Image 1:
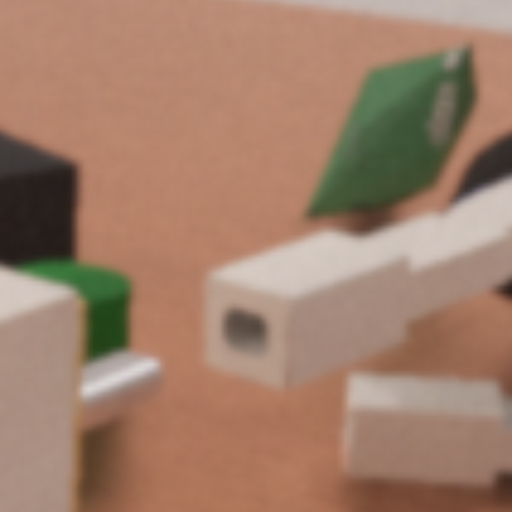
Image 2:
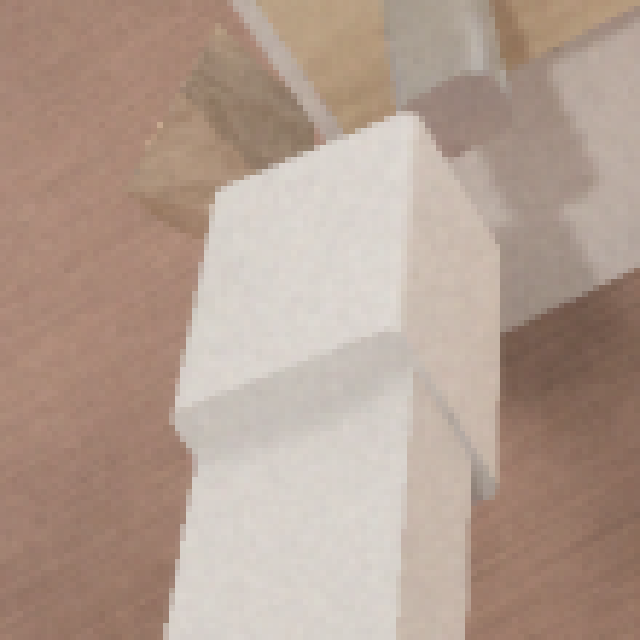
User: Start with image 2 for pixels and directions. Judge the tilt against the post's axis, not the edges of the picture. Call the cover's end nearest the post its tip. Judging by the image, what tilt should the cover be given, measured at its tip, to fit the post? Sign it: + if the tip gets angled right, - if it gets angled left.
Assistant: -6.5°
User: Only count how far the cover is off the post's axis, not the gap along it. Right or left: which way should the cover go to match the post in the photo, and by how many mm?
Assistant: Right, 7 mm
